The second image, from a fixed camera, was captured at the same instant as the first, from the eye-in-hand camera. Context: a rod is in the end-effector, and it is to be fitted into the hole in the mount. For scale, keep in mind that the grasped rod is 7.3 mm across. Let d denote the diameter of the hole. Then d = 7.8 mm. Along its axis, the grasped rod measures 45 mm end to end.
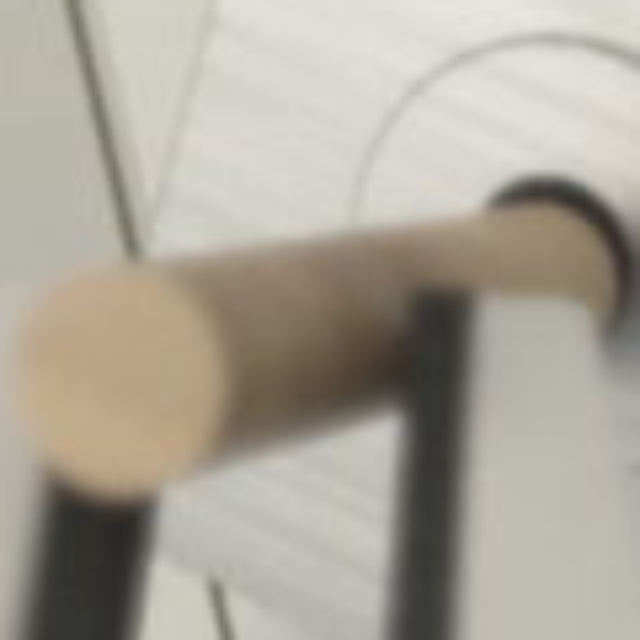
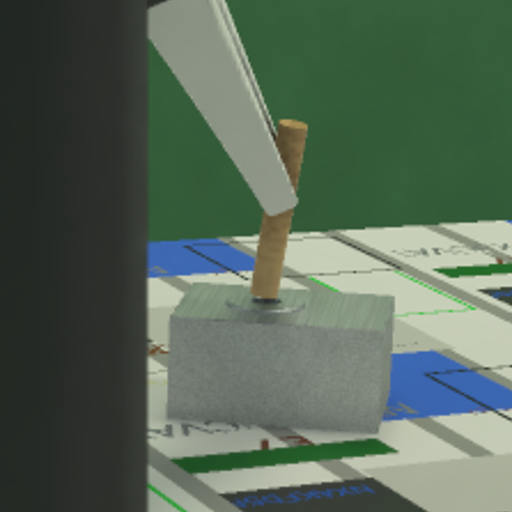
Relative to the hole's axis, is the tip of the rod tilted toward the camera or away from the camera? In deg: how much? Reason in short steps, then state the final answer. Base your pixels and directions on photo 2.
If it were straight, the rod would be seen about 76° from end-on
It's seen about 72° from end-on
Its rear end leans 76 - 72 = 4° toward the camera, so its tip points away from the camera
Answer: 4° away

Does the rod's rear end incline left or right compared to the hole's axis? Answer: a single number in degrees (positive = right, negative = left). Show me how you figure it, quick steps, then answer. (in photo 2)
Tip at [263, 293]
30 mm back along its center line: [283, 181]
If it were straight, that would be at [268, 177]
The difference has a component of 15.0 px right
At about 3.96 px/mm, that's 15.0 / 3.96 = 3.8 mm
Its rear end leans asin(3.8 / 30) = 7° that way, so its tip points left
Answer: 7

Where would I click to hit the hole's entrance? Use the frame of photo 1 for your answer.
[549, 264]

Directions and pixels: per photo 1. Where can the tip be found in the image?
[537, 286]

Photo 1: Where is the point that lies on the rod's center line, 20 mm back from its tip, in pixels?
[383, 321]

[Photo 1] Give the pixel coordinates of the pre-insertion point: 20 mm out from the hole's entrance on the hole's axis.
[350, 345]

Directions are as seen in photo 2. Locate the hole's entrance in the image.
[266, 300]

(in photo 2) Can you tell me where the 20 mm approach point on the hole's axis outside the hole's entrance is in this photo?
[269, 223]

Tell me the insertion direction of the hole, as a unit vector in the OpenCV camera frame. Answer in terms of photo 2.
[-0.05, 0.93, 0.35]

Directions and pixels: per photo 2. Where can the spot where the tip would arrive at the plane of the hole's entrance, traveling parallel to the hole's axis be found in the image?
[263, 300]

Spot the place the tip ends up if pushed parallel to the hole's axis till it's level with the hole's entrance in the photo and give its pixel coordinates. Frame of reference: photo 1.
[553, 279]

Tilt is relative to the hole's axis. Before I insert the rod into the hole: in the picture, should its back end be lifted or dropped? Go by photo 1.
Dropped

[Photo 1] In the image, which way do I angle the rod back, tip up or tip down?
Tip up
